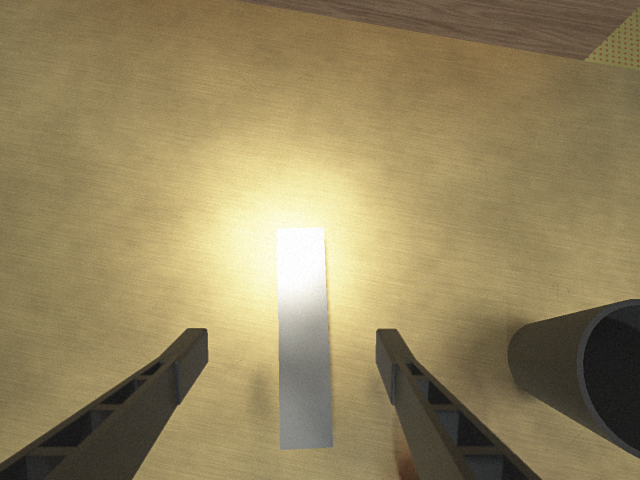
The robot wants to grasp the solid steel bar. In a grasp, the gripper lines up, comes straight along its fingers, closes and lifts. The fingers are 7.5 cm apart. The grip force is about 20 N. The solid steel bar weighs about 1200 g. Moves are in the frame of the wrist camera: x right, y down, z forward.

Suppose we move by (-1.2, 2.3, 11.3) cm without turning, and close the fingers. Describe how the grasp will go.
It's held firmly, and lifts cleanly.

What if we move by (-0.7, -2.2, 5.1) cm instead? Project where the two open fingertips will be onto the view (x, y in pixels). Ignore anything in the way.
(224, 281) and (349, 282)

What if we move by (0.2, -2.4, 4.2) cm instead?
(236, 280) and (367, 281)

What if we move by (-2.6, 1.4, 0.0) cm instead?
(150, 377) and (317, 377)

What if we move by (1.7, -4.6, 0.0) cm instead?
(245, 243) and (412, 244)
